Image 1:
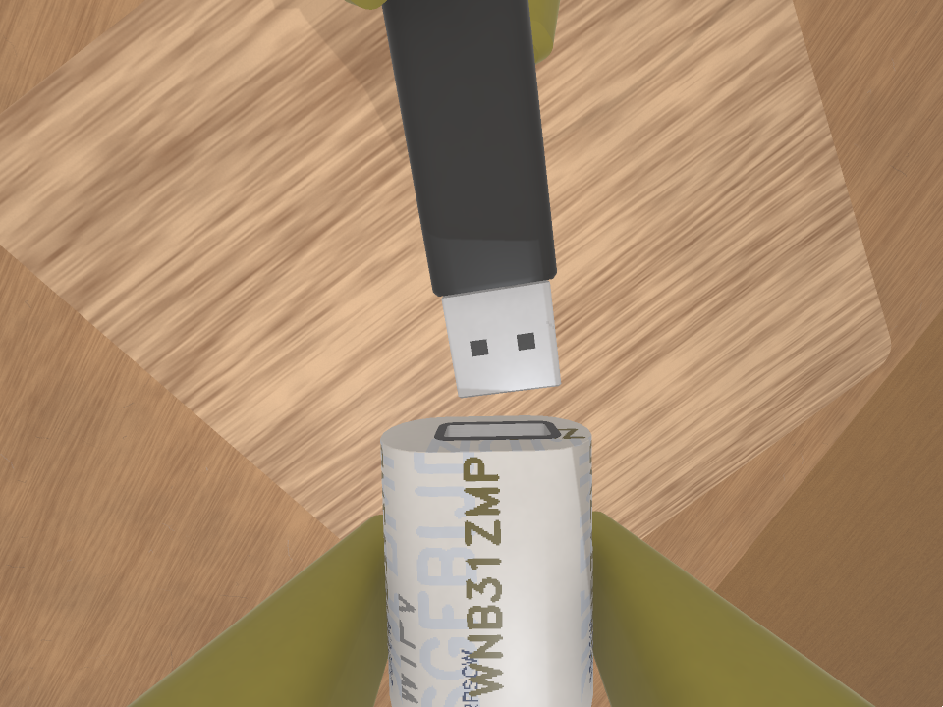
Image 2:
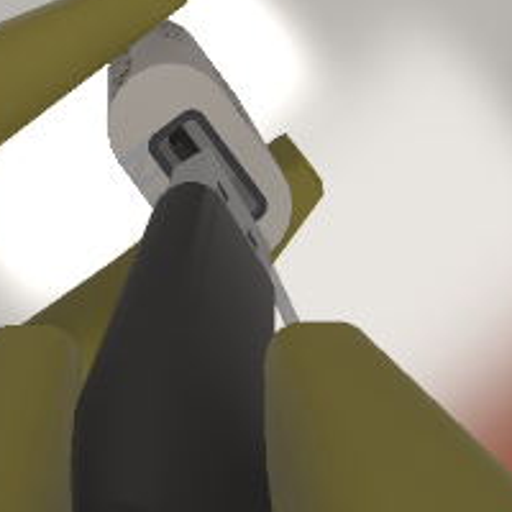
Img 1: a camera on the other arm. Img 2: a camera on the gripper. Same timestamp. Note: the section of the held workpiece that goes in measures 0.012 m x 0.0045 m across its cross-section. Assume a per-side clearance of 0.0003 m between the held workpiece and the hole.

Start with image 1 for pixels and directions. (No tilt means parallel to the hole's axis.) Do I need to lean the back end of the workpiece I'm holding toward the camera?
No.
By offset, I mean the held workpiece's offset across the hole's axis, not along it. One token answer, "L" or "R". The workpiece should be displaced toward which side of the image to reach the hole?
L
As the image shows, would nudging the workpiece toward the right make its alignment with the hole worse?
Yes
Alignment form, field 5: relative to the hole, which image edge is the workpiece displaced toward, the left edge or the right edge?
Right edge
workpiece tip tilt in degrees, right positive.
7
